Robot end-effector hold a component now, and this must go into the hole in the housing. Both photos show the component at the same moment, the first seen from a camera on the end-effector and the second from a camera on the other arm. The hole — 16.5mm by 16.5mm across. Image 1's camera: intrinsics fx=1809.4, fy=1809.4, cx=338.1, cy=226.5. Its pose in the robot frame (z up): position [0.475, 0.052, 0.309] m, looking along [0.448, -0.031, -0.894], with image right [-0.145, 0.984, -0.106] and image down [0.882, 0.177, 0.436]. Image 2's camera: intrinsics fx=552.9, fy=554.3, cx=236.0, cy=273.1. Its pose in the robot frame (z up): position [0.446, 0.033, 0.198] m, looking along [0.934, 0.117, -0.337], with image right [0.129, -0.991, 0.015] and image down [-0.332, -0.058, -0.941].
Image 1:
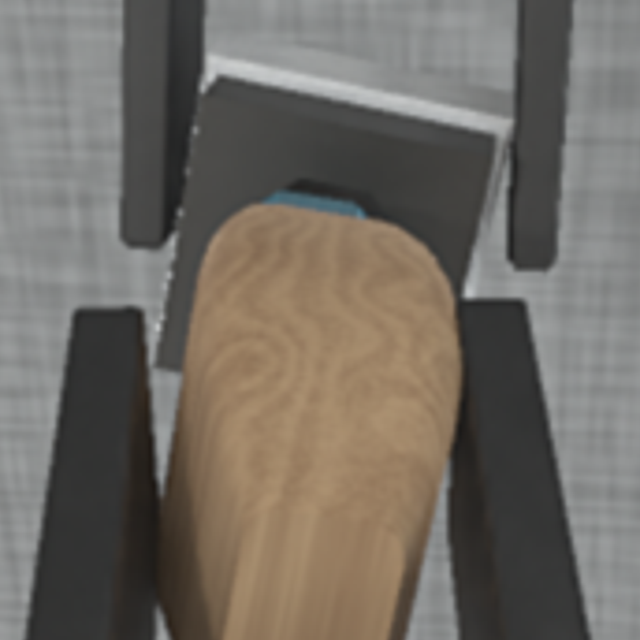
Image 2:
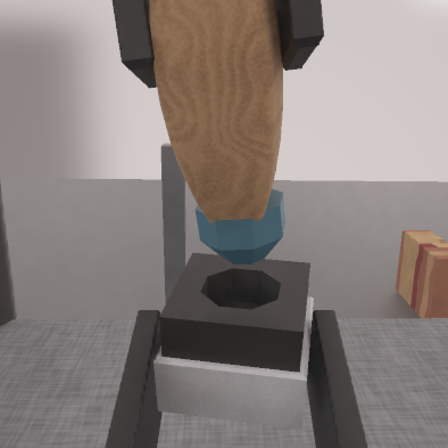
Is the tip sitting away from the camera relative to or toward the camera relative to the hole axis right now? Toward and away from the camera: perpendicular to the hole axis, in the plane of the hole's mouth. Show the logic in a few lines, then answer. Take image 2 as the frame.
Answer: Image 2: tip at (246, 255), hole at (241, 287)
Image 1: tip at (300, 264), hole at (319, 265)
Let g be the gap along the axis, d the offset away from image 2's camera, and s the offset to the right in image 2
s ≈ 0.8 mm
In image 2 it looks 6.5 mm out along the axis: 0.86 g + 0.51 d = 6.5
In image 1 it looks 0.5 mm out along the axis: 0.32 g + 0.91 d + 0.26 s = 0.5
Solving: g = 9.3 mm, d = -3.0 mm
Final answer: Toward
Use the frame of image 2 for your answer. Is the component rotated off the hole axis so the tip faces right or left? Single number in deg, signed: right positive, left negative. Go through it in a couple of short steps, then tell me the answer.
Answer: Tip at (246, 255)
30 mm back along its center line: (228, 104)
If it were straight, that would be at (249, 103)
The difference has a component of 21.8 px left
At about 5.66 px/mm, that's 21.8 / 5.66 = 3.9 mm
Its rear end leans asin(3.9 / 30) = 7° that way, so its tip points right
Final answer: 7
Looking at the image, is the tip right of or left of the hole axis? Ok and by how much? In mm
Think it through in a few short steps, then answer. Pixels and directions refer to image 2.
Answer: Tip at (246, 255), hole at (241, 287)
Gap along the axis ≈ 9.3 mm
Pushed straight in, it lands at (245, 295)
Its miss has a component of 4.0 px right
Scale that way ≈ 4.69 px/mm
Offset = 4.0 / 4.69 = 0.9 mm
Final answer: 0.9 mm right
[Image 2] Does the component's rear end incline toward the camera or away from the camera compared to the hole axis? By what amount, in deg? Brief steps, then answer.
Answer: If it were straight, the component would be seen about 63° from end-on
It's seen about 64° from end-on
Its rear end leans 64 - 63 = 1° away from the camera, so its tip points toward the camera
Final answer: 1° away
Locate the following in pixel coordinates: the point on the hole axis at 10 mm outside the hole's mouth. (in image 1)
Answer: (307, 299)
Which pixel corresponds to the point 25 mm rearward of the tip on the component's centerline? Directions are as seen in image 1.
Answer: (303, 369)
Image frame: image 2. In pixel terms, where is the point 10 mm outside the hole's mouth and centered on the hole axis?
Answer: (242, 245)
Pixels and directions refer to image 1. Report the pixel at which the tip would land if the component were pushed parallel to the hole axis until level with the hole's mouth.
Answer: (312, 235)
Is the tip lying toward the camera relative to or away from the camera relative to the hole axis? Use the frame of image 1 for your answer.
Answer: Toward
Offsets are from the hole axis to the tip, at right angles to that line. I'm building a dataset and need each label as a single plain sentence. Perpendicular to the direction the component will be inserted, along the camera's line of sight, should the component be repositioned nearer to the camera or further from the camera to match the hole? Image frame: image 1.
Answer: It should be repositioned further from the camera.
